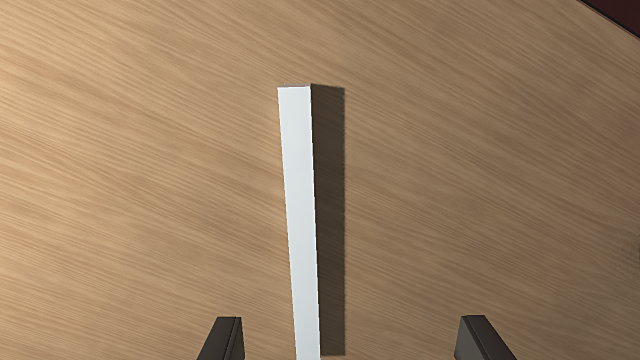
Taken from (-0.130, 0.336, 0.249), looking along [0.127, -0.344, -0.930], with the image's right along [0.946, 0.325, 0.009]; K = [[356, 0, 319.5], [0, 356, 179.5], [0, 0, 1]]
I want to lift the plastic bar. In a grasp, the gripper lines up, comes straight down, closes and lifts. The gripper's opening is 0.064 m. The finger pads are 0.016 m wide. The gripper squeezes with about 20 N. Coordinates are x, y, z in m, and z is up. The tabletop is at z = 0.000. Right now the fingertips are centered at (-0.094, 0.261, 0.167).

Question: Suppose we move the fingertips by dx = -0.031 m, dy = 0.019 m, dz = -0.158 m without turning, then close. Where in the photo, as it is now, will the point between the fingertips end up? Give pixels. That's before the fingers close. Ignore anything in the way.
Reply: (298, 125)

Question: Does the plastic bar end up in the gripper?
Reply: Yes.
